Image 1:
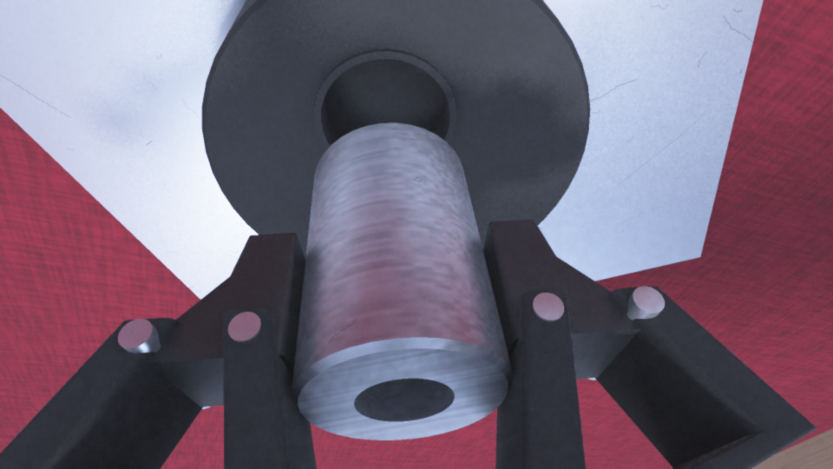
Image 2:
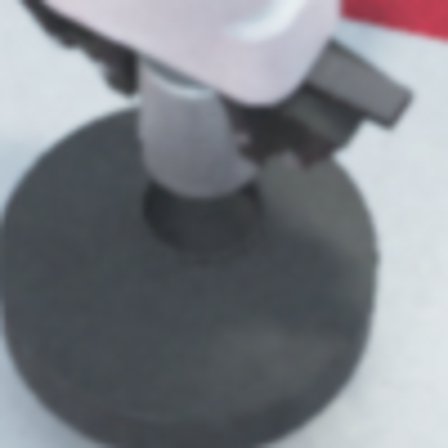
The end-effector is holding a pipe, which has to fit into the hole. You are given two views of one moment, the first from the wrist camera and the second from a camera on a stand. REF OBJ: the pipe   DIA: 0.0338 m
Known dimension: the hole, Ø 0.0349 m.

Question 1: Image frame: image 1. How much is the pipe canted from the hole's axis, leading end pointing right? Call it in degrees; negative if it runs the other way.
-1
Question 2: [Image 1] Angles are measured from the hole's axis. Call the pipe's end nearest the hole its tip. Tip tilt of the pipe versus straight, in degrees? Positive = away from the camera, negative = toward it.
-2°
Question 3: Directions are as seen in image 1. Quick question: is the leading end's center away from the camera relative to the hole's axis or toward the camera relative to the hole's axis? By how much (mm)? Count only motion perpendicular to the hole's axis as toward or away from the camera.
Toward, 0.4 mm
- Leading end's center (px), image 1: [390, 187]
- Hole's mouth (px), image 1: [386, 121]
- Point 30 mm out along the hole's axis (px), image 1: [389, 192]
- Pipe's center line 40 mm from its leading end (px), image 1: [400, 344]
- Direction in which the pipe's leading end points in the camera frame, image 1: [-0.08, -0.73, 0.68]
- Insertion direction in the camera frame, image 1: [-0.07, -0.70, 0.71]
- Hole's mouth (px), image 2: [202, 205]
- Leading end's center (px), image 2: [203, 146]
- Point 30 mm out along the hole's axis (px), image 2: [202, 144]
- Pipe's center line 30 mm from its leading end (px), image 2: [201, 85]
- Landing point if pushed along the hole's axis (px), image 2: [203, 204]
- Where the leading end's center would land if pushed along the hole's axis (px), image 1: [386, 120]
